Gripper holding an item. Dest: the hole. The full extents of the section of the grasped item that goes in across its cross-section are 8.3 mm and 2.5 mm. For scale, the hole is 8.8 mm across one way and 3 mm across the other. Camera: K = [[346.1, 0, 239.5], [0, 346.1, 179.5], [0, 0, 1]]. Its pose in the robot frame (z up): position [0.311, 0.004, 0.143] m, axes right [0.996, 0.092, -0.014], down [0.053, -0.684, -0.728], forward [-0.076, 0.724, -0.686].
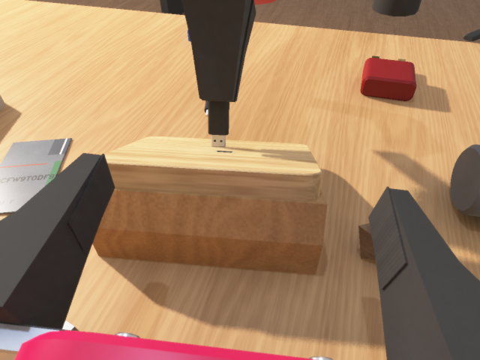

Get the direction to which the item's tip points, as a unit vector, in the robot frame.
[-0.01, -0.38, -0.92]
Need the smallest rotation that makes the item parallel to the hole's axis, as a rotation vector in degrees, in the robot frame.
[-6, 0, 0]
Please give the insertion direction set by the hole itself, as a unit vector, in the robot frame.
[-0.01, -0.47, -0.88]
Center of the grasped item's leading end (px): (218,146)
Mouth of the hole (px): (224,151)
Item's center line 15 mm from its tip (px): (218,119)
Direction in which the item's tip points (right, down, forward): [-0.03, 0.93, 0.36]
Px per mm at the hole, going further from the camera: 0.4
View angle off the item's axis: 75°
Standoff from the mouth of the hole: 0.3 mm
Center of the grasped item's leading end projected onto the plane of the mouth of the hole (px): (218,146)
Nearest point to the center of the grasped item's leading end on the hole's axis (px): (224,151)
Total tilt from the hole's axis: 6°
